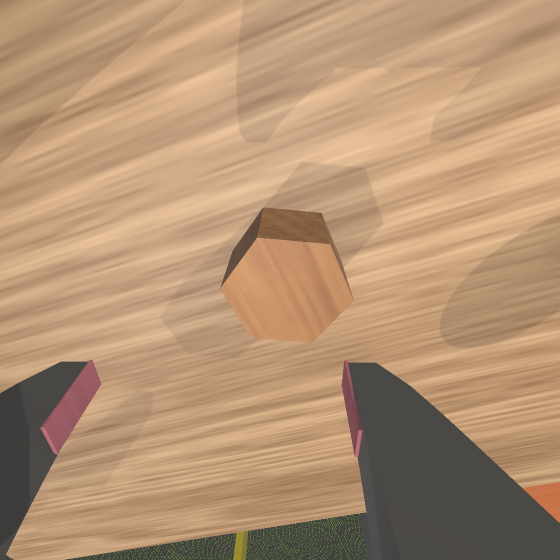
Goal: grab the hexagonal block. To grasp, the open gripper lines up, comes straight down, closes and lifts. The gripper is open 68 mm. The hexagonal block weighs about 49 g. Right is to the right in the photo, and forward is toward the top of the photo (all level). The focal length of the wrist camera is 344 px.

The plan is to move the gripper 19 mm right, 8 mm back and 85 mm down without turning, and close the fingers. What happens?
It's held firmly, and lifts cleanly.
